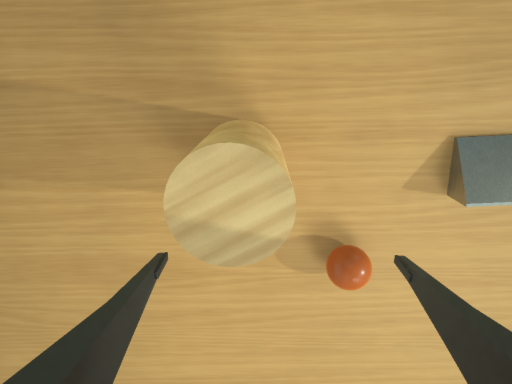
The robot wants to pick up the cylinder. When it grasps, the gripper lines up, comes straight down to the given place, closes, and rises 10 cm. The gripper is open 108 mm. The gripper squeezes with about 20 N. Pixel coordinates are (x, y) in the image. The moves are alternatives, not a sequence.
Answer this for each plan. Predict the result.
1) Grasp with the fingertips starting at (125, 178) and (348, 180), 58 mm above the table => It's held firmly, and lifts cleanly.
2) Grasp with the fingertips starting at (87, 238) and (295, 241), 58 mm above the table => A finger catches its edge, and pushes it aside.
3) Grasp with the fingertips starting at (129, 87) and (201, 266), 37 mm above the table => The fingers miss it, and close on air.
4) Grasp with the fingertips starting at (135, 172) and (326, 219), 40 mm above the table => It's held firmly, and lifts cleanly.
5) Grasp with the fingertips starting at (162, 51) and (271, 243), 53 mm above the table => It's held firmly, and lifts cleanly.
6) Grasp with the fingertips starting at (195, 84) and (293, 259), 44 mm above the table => It's held firmly, and lifts cleanly.
